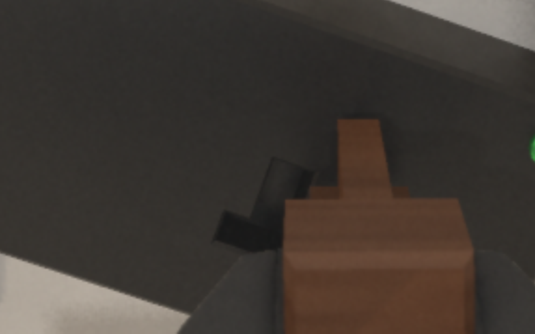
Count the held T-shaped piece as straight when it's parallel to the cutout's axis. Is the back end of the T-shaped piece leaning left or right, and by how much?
Left, 3°
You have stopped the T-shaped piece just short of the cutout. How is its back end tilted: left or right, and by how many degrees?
Left, 3°
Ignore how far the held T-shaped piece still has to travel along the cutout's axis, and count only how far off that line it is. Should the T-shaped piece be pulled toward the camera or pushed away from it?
pushed
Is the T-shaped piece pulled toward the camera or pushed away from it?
pulled
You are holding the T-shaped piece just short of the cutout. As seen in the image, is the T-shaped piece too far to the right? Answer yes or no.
Yes
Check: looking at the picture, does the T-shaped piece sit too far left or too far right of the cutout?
Too far right
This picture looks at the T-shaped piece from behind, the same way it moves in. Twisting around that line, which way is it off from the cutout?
Counterclockwise.
